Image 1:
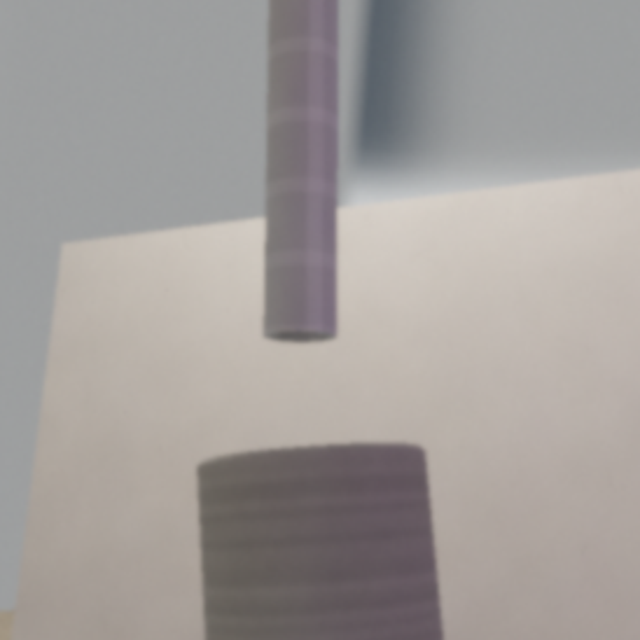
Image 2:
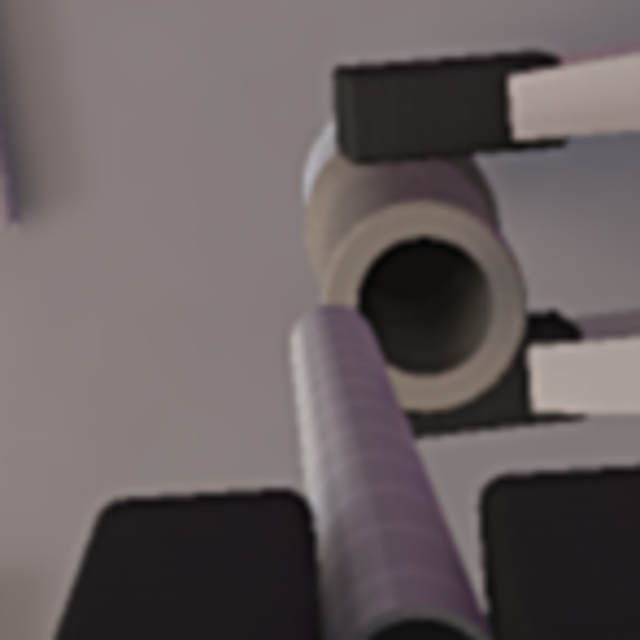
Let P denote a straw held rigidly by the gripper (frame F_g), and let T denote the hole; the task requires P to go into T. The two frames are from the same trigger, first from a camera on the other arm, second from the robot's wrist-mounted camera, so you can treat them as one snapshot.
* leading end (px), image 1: (300, 336)
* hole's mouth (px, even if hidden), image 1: (310, 455)
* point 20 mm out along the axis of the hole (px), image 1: (293, 218)
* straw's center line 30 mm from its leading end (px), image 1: (303, 31)
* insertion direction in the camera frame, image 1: [0.07, 0.98, -0.19]
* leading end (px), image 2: (332, 346)
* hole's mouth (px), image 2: (424, 306)
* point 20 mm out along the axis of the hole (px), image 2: (442, 365)
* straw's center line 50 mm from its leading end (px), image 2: (371, 503)
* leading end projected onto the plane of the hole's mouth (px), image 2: (331, 314)
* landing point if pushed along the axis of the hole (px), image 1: (309, 462)
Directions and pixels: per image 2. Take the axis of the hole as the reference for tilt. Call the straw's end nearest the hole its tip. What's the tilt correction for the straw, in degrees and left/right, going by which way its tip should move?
1.6° right
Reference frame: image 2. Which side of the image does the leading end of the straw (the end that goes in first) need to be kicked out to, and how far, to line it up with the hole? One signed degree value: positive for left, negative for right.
-1.6°
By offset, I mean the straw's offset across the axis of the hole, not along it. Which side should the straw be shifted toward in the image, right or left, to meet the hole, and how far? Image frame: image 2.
Right, 8.4 mm
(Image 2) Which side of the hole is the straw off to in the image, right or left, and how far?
Left, 8.4 mm
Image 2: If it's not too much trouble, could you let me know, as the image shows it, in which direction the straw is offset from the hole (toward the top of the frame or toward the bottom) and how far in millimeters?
Toward the bottom of the frame, 0.7 mm
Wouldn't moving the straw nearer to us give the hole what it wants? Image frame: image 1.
Yes
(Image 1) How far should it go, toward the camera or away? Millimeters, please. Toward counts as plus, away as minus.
+8.4 mm
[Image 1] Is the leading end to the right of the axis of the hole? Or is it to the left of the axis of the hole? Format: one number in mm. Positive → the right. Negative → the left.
-0.2
